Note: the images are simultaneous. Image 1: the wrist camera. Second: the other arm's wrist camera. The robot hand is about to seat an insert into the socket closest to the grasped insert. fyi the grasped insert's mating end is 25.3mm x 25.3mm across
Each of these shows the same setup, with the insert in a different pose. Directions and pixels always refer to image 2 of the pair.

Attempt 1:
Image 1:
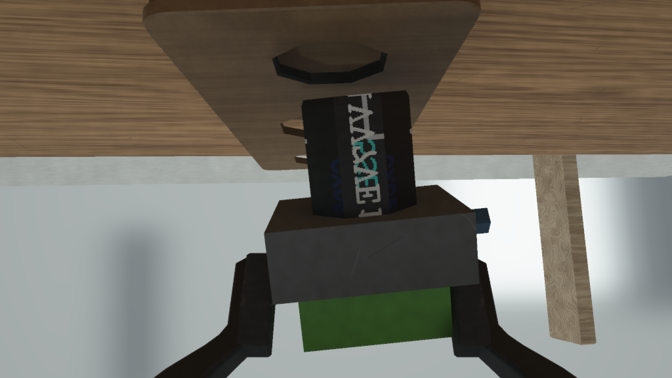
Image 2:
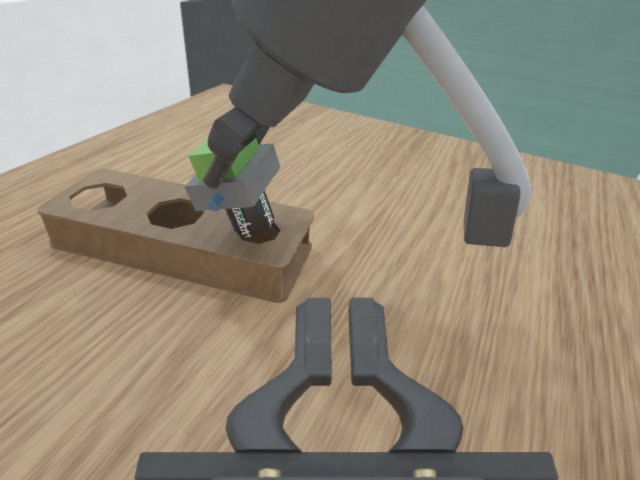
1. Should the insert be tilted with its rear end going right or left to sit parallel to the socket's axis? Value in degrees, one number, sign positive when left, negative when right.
-17
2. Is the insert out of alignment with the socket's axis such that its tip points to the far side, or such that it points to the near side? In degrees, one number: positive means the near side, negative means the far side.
4
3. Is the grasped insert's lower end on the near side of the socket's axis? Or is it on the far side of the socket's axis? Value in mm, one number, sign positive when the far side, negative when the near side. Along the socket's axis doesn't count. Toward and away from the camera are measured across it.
-4.8
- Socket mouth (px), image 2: (258, 230)
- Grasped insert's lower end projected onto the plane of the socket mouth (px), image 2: (254, 234)

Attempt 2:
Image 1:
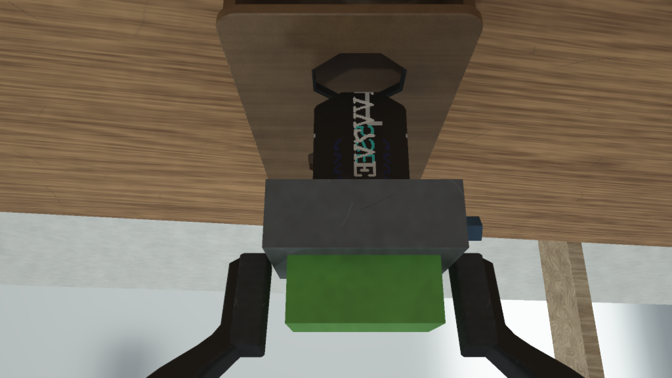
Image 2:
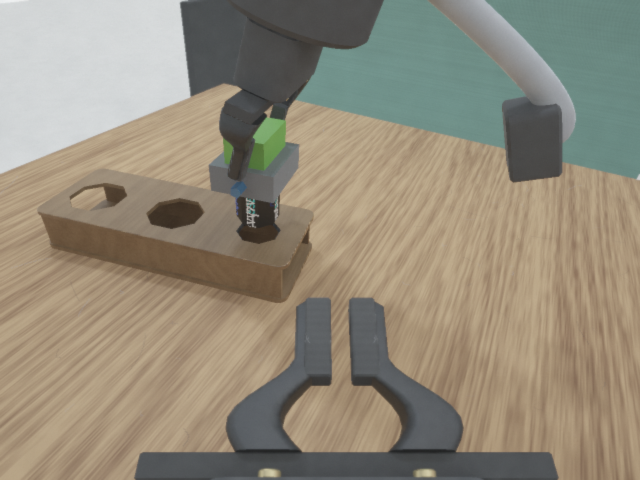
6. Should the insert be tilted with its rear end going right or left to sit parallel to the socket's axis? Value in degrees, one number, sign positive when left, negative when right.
0
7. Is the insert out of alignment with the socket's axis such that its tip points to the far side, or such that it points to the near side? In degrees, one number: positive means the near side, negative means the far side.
0
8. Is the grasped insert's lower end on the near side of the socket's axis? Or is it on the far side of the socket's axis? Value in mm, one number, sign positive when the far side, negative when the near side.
0.0
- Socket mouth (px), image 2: (258, 230)
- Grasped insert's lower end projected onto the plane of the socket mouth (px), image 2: (258, 230)
